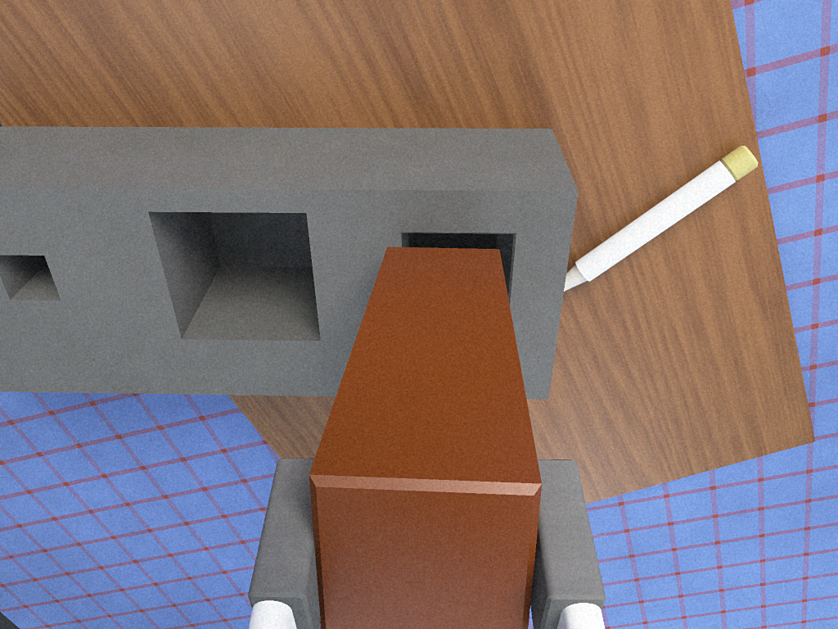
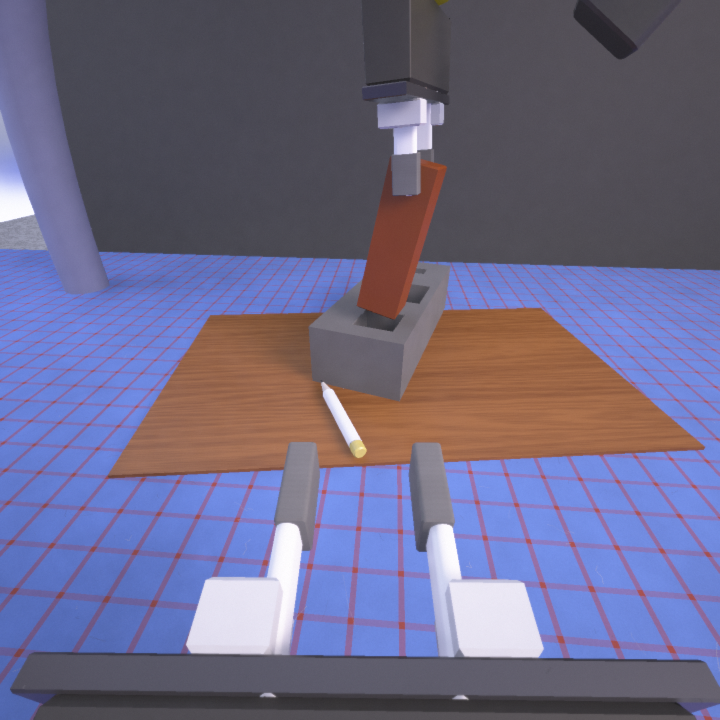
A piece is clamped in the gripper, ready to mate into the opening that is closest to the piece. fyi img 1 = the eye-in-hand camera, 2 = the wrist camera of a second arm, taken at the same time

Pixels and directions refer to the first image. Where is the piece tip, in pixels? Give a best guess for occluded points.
[442, 298]
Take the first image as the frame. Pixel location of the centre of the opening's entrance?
[455, 282]
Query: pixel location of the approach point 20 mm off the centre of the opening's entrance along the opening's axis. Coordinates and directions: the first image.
[457, 317]
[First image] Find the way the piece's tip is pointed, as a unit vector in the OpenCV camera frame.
[0.06, -0.39, 0.92]
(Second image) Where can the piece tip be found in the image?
[381, 306]
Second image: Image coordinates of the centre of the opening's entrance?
[379, 319]
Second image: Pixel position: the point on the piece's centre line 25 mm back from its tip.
[388, 279]
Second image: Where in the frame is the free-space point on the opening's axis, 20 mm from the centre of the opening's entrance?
[379, 297]
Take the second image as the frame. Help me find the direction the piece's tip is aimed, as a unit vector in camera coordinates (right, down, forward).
[-0.21, 0.81, 0.55]
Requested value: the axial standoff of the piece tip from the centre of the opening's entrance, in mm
10.0
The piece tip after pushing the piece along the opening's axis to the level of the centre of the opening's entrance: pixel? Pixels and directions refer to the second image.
[380, 317]
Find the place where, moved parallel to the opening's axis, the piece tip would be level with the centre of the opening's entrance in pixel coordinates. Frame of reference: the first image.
[442, 282]
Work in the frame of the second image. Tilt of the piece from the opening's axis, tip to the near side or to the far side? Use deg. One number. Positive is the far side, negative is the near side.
2
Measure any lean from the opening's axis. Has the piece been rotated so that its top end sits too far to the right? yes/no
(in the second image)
yes
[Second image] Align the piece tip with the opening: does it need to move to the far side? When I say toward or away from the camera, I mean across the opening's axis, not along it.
no
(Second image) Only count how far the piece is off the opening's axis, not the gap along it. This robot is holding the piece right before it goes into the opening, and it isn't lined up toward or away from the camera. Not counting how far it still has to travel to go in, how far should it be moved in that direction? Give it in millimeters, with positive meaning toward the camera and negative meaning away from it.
+4.3 mm
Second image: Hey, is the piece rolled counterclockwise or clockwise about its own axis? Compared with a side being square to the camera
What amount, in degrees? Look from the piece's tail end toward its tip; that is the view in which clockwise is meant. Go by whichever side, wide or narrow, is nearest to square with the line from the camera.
12° clockwise
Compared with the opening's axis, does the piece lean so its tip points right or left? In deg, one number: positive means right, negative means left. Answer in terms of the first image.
1
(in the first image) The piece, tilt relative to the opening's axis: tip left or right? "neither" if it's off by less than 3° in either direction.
neither
